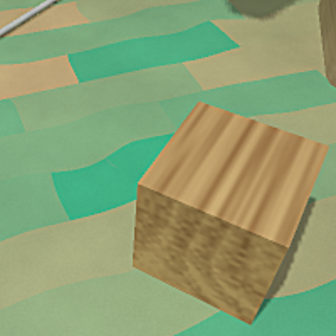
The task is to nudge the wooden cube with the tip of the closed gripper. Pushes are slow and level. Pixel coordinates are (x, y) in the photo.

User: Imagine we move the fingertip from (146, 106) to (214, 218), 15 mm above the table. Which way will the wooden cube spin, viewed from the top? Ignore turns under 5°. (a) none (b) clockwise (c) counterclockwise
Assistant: b
